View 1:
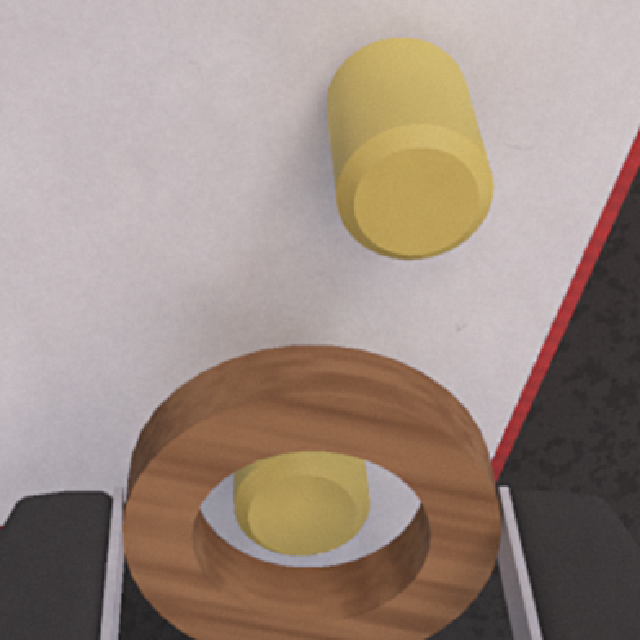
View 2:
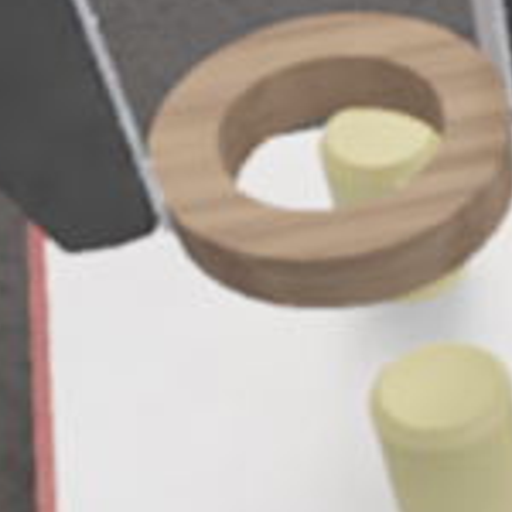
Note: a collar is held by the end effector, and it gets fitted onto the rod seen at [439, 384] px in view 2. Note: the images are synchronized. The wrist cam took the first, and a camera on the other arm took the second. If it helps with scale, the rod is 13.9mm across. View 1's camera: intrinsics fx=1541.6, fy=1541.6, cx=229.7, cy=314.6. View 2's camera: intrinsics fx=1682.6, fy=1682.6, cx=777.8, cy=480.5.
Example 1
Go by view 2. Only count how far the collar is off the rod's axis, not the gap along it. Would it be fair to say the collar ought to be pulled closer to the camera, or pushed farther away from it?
pulled
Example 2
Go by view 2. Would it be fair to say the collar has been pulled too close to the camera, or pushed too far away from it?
pushed
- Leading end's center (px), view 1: (309, 486)
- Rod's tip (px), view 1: (302, 516)
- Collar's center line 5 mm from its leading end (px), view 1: (310, 525)
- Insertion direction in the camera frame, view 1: [0.00, -0.57, 0.82]
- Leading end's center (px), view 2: (347, 184)
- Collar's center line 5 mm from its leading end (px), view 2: (335, 143)
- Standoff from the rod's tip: 13.1 mm
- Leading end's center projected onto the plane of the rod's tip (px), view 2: (373, 285)
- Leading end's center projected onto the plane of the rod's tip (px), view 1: (303, 395)
